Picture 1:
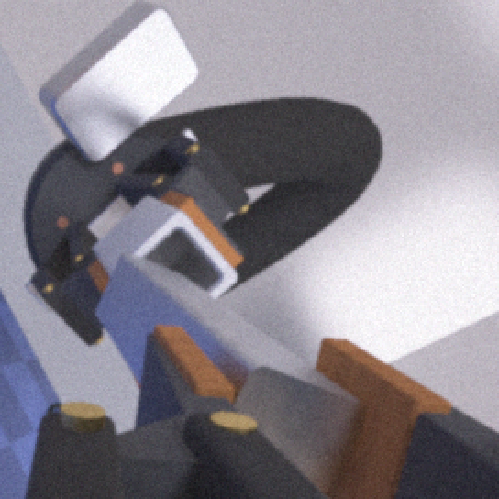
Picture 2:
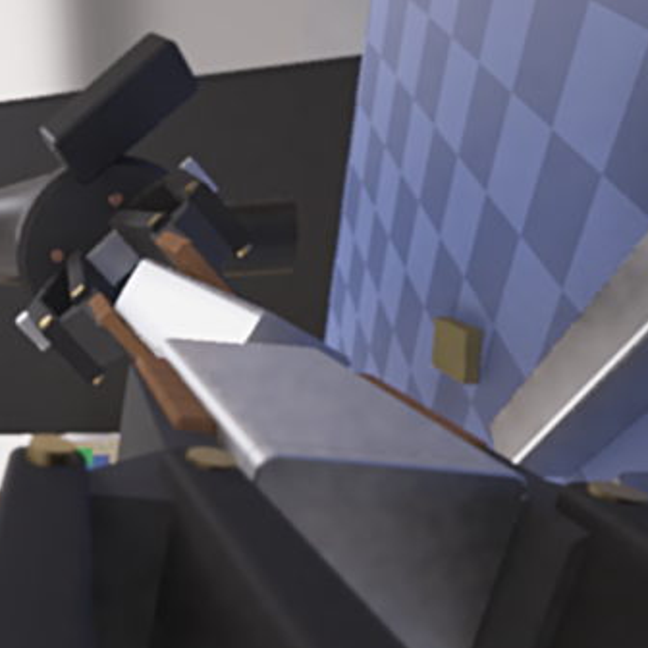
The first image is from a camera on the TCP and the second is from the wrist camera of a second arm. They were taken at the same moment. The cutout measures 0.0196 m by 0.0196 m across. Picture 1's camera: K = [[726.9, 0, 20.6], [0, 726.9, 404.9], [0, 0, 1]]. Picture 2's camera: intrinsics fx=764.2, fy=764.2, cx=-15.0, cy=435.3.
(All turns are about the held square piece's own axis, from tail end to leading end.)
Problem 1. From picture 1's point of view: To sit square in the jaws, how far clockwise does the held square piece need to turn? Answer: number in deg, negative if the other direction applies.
-18
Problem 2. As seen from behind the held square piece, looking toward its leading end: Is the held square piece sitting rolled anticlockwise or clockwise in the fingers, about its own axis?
clockwise
